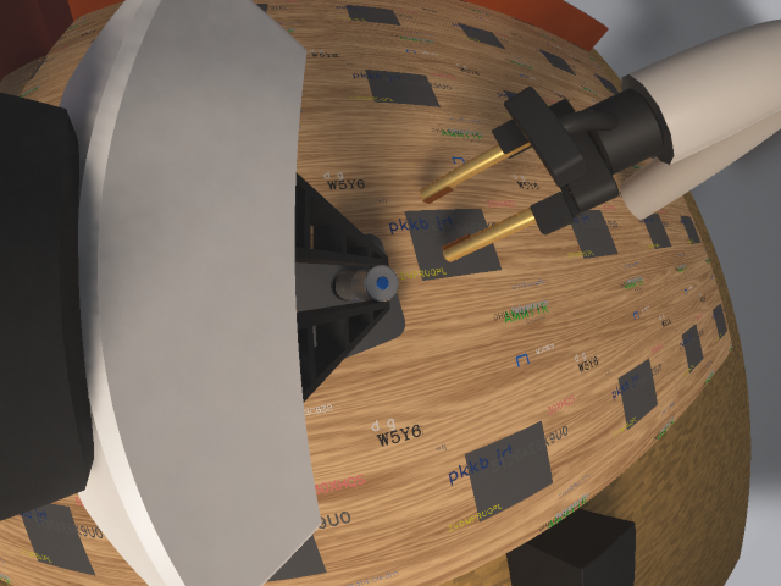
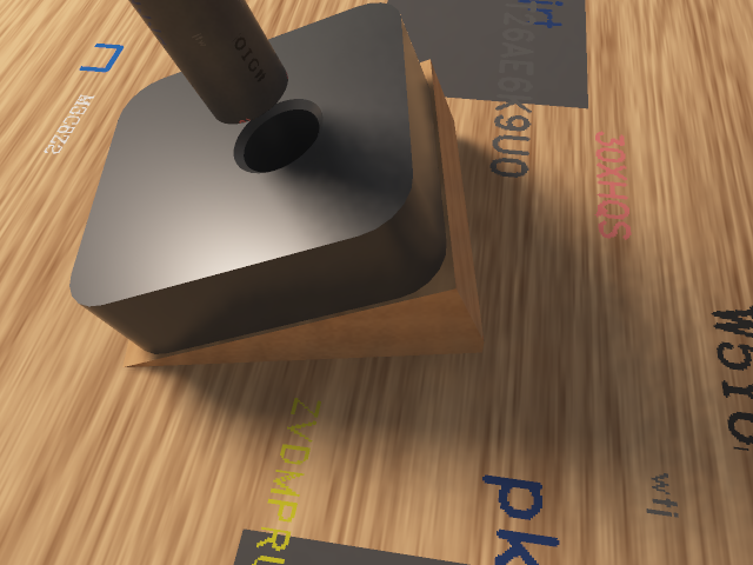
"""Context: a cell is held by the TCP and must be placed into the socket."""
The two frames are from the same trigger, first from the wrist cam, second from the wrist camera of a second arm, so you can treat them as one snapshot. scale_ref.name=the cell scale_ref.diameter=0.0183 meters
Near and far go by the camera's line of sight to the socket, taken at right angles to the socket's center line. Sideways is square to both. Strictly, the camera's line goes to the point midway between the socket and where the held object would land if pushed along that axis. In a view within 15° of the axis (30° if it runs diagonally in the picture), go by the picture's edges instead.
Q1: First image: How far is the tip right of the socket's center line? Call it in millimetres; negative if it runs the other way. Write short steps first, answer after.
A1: Tip at (348, 286), socket at (346, 284)
Gap along the axis ≈ 11.2 mm
Pushed straight in, it lands at (344, 286)
Its miss has a component of 1.8 px left
Scale that way ≈ 1.35 px/mm
Offset = 1.8 / 1.35 = 1.3 mm
Final answer: -1.3
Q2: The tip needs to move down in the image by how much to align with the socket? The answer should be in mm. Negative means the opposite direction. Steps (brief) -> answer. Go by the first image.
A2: Tip at (348, 286), socket at (346, 284)
Gap along the axis ≈ 11.2 mm
Pushed straight in, it lands at (344, 286)
Its miss has a component of 1.4 px down in the image
Scale that way ≈ 1.4 px/mm
Offset = 1.4 / 1.4 = 1.0 mm
Final answer: -1.0
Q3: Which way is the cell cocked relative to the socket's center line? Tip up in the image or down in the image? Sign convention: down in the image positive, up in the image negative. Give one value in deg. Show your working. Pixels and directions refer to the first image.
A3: Tip at (348, 286)
50 mm back along its center line: (372, 284)
If it were straight, that would be at (371, 287)
The difference has a component of 3.0 px up in the image
At about 1.87 px/mm, that's 3.0 / 1.87 = 1.6 mm
Its back end leans asin(1.6 / 50) = 2° that way, so its tip points down in the image
Final answer: +2
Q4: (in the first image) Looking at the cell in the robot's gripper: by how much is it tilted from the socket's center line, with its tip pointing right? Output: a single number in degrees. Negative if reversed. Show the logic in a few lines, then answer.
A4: Tip at (348, 286)
50 mm back along its center line: (372, 284)
If it were straight, that would be at (371, 287)
The difference has a component of 0.8 px right
At about 1.77 px/mm, that's 0.8 / 1.77 = 0.5 mm
Its back end leans asin(0.5 / 50) = 1° that way, so its tip points left
Final answer: -1
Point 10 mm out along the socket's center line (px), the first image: (349, 284)
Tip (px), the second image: (250, 94)
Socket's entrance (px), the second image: (277, 134)
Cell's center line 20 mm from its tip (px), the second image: (199, 16)
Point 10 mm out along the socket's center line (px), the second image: (255, 102)
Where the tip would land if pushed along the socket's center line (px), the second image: (275, 130)
